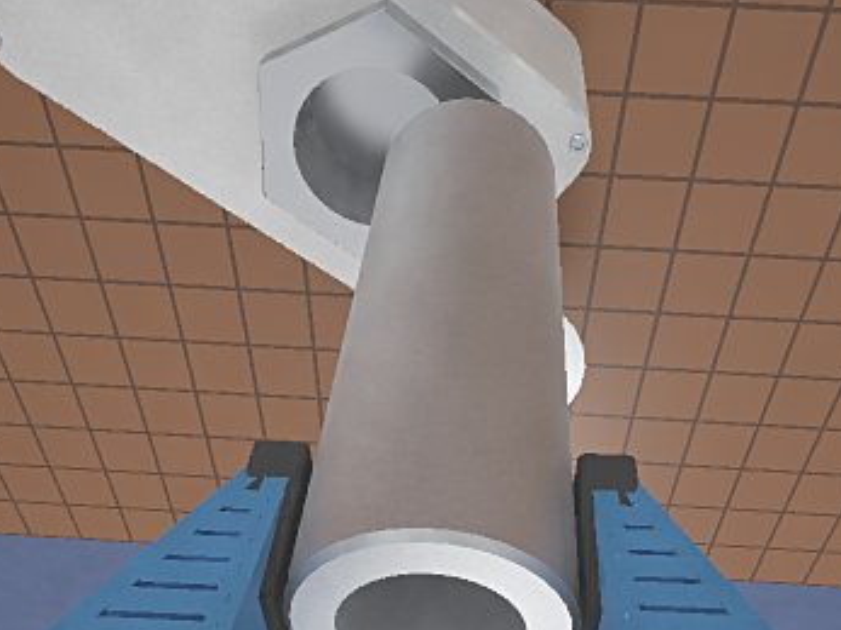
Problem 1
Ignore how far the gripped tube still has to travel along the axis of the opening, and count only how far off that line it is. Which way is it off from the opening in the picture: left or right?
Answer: Right

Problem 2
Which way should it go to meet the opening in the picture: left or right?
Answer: Left

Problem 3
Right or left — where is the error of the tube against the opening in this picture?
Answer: Right

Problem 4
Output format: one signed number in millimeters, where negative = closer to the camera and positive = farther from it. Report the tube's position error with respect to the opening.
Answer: -5.7

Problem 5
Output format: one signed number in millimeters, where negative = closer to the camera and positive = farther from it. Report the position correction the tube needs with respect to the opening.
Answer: 5.7

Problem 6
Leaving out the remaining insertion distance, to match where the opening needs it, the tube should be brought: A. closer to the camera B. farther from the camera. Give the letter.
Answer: B
